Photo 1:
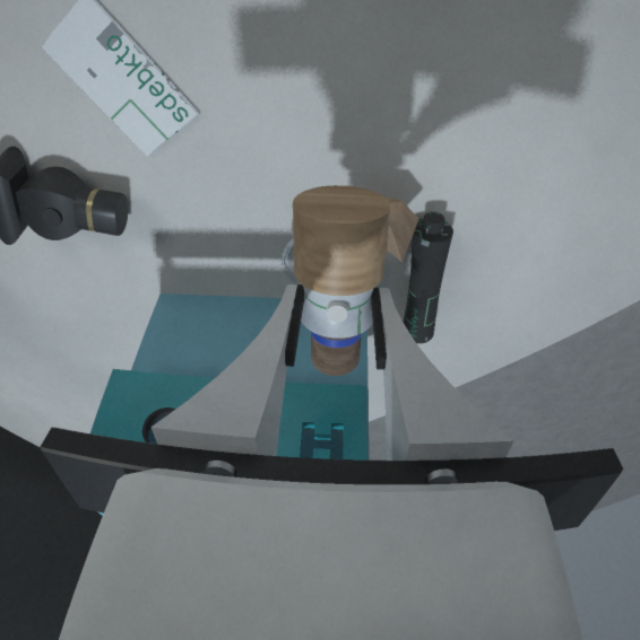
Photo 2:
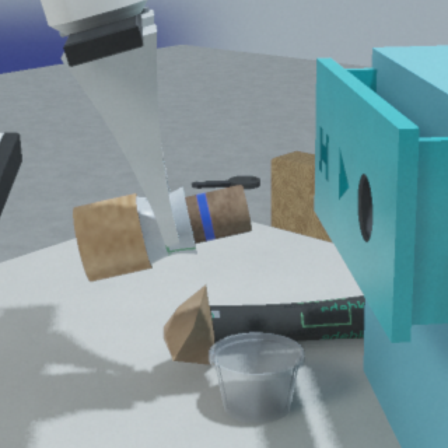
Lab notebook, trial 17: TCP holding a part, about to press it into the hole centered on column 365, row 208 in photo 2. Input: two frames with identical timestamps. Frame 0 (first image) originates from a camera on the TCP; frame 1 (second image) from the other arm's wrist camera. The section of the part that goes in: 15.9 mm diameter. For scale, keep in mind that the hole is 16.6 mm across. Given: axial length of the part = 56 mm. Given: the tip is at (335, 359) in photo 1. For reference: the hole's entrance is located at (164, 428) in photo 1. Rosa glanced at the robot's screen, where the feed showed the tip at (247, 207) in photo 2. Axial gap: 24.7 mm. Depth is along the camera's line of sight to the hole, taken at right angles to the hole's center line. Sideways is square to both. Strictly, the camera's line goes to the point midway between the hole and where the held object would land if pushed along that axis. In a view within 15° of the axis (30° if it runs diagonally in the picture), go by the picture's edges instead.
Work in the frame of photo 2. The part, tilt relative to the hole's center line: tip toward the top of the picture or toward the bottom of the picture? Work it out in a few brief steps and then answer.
Tip at (247, 207)
50 mm back along its center line: (99, 240)
If it were straight, that would be at (94, 213)
The difference has a component of 27.2 px toward the bottom of the picture
At about 3.05 px/mm, that's 27.2 / 3.05 = 8.9 mm
Its back end leans asin(8.9 / 50) = 10° that way, so its tip points toward the top of the picture
Final answer: up
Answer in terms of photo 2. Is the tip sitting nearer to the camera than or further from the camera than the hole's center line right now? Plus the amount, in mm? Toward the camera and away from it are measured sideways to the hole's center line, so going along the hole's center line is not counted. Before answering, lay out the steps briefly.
Photo 2: tip at (247, 207), hole at (365, 208)
Photo 1: tip at (335, 359), hole at (164, 428)
Let g be the gap along the axis, d the offset away from photo 2's camera, and s the offset downward in photo 2
s ≈ -1.4 mm
In photo 2 it looks 38.5 mm out along the axis: 0.98 g + 0.22 d = 38.5
In photo 1 it looks 58.0 mm across the axis (right is positive): 0.9 d + 0.43 s = 58.0
Solving: g = 24.7 mm, d = 65.1 mm
Final answer: 65.1 mm further
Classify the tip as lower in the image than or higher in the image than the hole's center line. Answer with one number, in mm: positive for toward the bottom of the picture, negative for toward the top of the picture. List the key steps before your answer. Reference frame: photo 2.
Tip at (247, 207), hole at (365, 208)
Gap along the axis ≈ 24.7 mm
Pushed straight in, it lands at (321, 205)
Its miss has a component of 4.7 px toward the top of the picture
Scale that way ≈ 3.34 px/mm
Offset = 4.7 / 3.34 = 1.4 mm
Final answer: -1.4
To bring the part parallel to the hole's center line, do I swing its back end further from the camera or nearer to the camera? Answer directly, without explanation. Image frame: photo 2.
nearer
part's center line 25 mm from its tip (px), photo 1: (337, 298)
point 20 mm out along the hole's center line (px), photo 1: (147, 401)
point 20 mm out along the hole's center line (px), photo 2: (290, 211)
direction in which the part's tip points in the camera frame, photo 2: [0.98, -0.22, 0.02]
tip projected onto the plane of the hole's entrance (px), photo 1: (333, 397)
